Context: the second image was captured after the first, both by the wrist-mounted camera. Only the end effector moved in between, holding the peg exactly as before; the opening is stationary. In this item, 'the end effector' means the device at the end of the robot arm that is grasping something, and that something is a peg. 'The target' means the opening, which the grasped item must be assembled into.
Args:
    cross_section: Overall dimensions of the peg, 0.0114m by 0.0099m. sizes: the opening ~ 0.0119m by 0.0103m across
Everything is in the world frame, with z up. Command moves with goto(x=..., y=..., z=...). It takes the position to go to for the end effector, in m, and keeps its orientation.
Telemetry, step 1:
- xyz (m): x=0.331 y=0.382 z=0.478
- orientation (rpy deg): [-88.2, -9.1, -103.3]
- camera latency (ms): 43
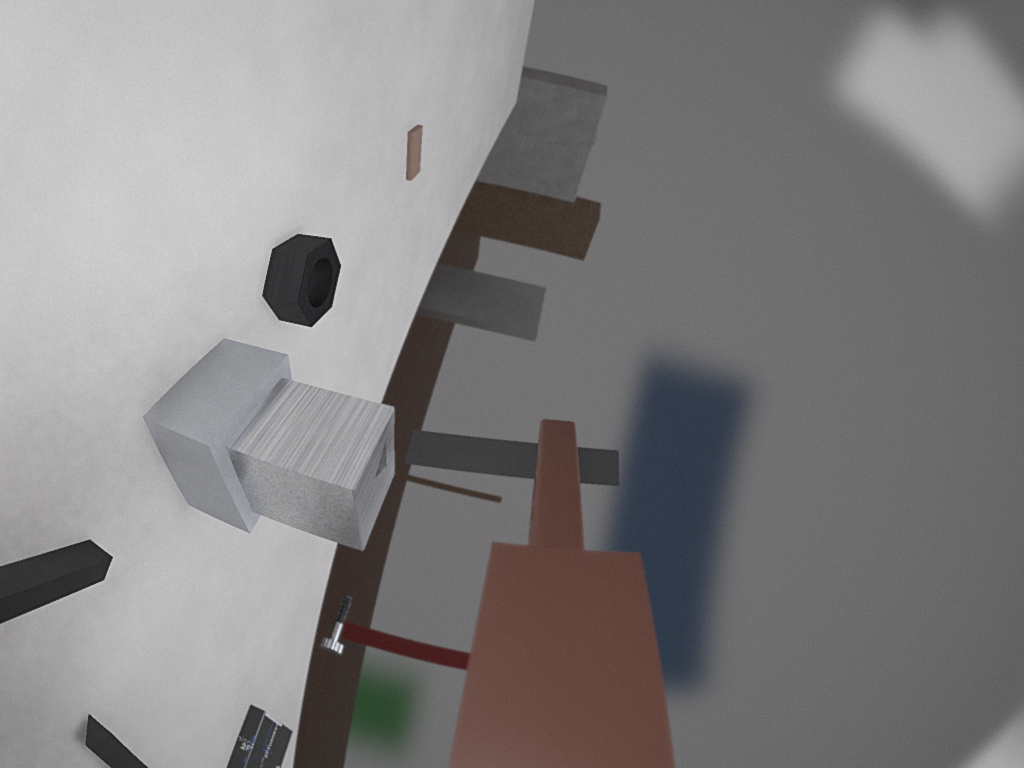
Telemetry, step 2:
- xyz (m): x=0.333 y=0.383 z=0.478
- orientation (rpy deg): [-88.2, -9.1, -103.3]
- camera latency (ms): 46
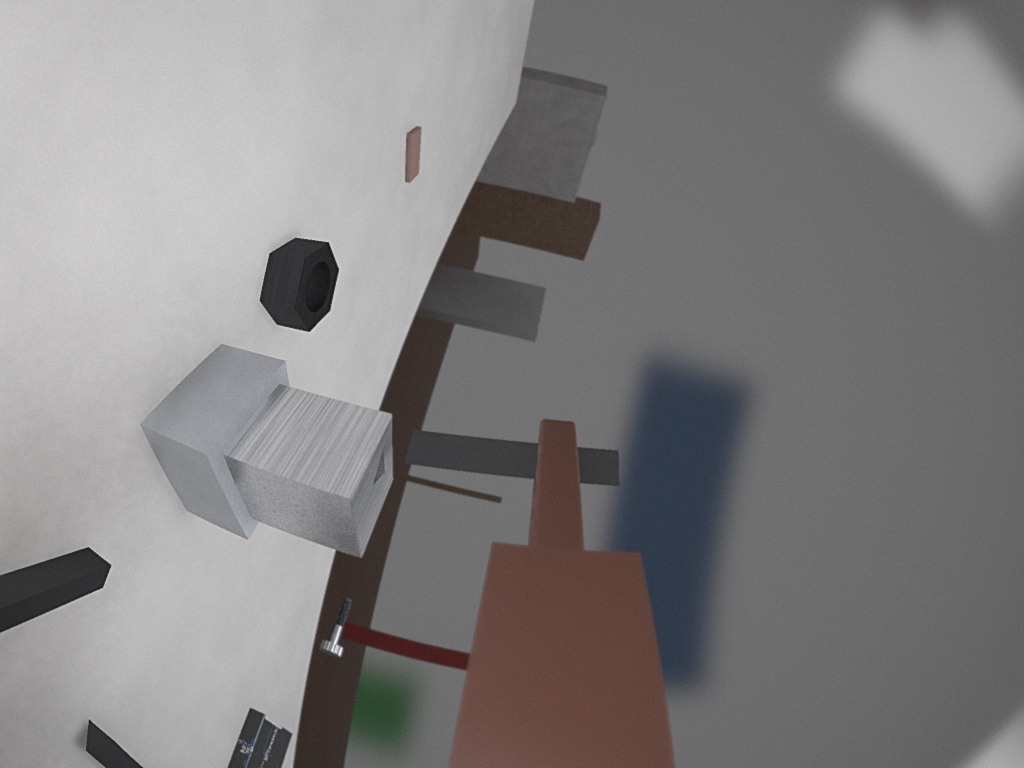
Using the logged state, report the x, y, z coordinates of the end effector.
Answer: x=0.333 y=0.383 z=0.478

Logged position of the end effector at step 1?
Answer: x=0.331 y=0.382 z=0.478
